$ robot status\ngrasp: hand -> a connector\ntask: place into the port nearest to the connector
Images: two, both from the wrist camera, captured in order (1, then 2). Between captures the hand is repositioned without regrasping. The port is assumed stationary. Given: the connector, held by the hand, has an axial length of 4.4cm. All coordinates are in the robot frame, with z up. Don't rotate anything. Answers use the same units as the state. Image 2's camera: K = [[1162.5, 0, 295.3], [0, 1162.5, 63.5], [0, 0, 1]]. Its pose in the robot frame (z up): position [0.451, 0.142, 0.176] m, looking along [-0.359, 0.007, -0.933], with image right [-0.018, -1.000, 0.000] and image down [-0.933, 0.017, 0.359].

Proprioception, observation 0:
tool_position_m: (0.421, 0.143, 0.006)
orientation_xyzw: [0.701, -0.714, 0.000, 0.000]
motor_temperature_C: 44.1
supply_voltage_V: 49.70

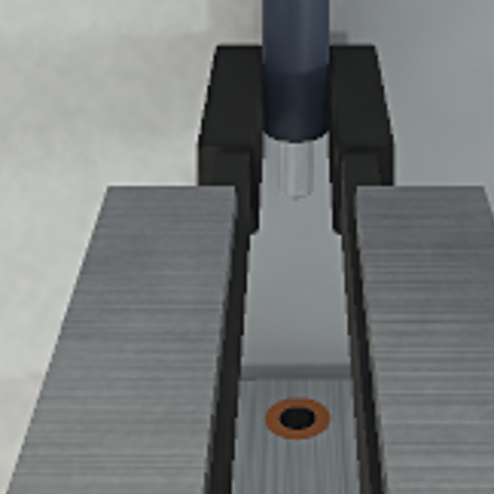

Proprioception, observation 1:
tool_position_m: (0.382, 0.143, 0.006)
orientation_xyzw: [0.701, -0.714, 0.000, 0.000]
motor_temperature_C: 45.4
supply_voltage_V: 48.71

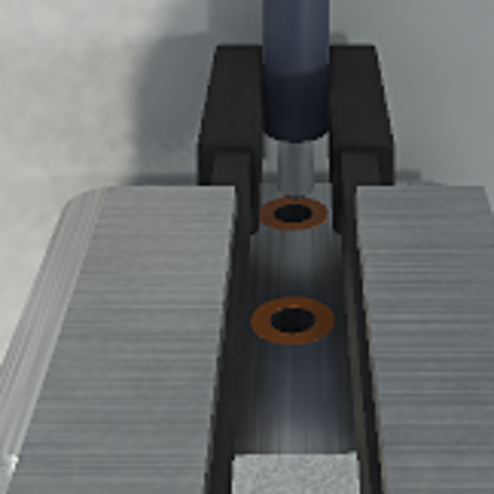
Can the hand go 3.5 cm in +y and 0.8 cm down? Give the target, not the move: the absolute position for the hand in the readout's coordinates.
(0.382, 0.178, -0.002)
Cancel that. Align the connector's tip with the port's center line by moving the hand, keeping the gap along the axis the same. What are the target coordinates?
(0.382, 0.143, 0.009)
